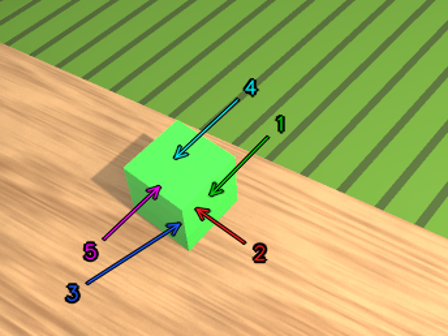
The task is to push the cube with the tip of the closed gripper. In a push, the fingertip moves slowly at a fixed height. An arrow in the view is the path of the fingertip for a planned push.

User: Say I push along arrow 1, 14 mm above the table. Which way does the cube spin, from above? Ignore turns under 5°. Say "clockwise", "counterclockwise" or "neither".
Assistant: clockwise
